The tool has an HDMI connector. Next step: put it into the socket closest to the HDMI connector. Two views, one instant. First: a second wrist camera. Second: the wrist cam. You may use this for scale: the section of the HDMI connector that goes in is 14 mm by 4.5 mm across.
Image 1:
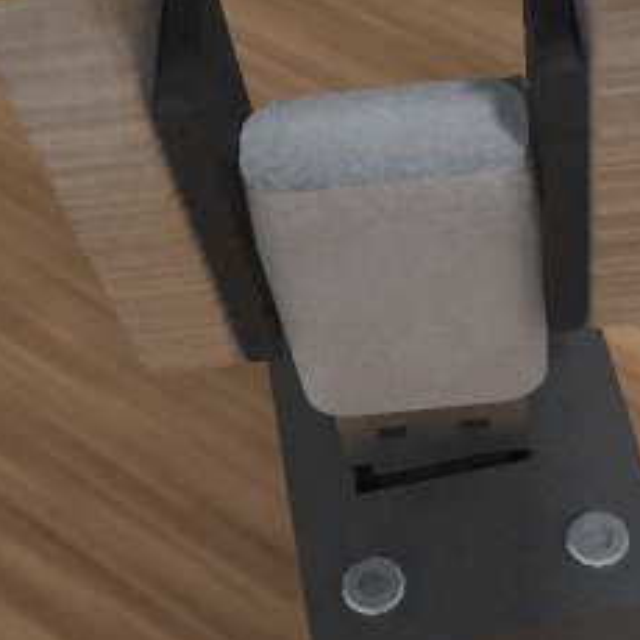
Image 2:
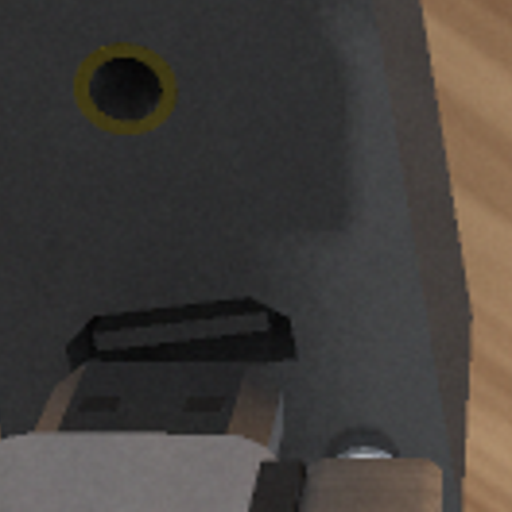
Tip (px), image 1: (438, 435)
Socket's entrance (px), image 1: (439, 450)
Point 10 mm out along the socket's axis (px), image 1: (429, 384)
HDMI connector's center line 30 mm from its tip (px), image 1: (385, 143)
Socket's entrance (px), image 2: (179, 339)
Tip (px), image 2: (170, 391)
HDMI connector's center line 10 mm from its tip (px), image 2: (128, 506)
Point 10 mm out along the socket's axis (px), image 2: (144, 455)
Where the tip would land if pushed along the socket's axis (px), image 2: (182, 350)
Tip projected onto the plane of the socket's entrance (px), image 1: (442, 458)
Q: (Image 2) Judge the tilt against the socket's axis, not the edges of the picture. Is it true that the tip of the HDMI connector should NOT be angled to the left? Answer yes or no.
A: no
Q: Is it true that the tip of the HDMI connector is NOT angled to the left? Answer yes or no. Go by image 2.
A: yes
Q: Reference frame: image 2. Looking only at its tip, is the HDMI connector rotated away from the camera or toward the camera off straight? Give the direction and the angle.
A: Away from the camera, 3°
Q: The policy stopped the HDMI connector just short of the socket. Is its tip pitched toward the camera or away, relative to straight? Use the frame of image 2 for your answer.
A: Its tip is pitched away from the camera.
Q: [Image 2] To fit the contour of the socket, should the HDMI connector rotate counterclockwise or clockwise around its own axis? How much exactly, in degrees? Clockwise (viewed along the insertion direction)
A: Counterclockwise, 8°
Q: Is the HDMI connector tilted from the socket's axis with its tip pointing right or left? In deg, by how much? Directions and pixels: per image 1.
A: Right, 1°
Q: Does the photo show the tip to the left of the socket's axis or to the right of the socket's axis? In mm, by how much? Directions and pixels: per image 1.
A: Right, 0.1 mm
